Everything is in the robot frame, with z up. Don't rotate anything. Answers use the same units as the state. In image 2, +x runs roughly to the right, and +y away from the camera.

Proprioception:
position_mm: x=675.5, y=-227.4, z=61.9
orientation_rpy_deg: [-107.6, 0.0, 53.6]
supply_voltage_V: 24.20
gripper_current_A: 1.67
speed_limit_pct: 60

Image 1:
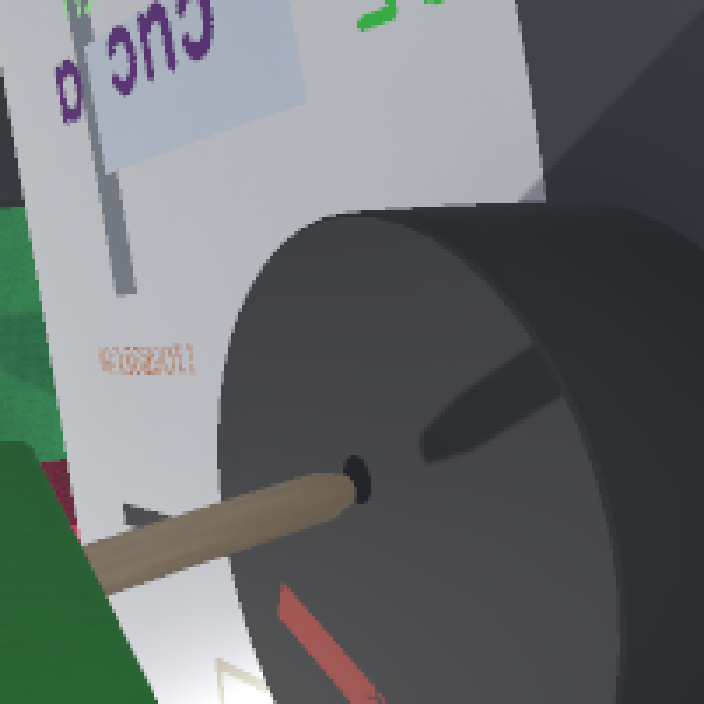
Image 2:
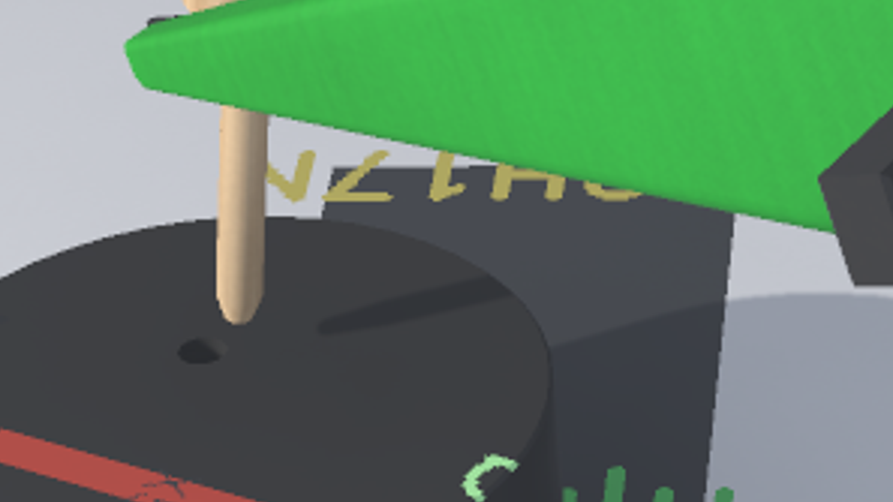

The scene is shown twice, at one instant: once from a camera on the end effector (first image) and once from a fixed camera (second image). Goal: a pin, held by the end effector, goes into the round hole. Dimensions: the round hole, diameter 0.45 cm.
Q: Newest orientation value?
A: [-107.6, 0.0, 53.6]
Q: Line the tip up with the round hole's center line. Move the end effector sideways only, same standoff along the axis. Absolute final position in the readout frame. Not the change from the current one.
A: x=671.8, y=-227.0, z=61.9
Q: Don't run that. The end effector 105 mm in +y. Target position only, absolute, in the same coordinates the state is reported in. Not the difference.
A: x=675.5, y=-122.4, z=61.9
